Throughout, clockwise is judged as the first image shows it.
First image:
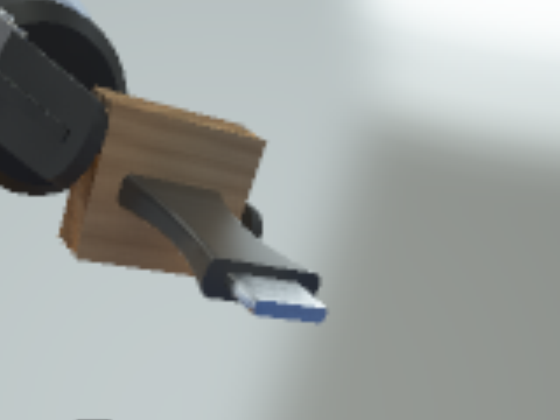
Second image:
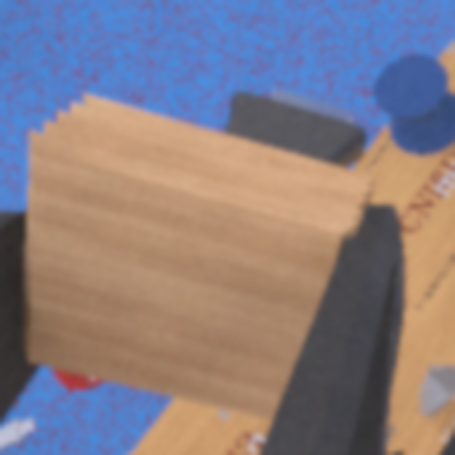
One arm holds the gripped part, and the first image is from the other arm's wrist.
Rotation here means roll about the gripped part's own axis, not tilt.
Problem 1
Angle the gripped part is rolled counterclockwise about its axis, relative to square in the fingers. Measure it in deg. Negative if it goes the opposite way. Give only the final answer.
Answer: 19

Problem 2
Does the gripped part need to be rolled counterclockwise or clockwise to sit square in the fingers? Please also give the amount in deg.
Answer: Clockwise, 19°
